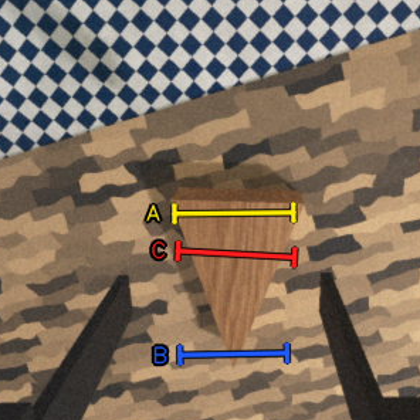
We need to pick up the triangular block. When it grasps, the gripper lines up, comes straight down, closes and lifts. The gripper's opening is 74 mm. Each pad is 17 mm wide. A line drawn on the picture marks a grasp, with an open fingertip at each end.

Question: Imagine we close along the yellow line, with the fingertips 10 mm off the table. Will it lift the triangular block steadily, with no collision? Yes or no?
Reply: No
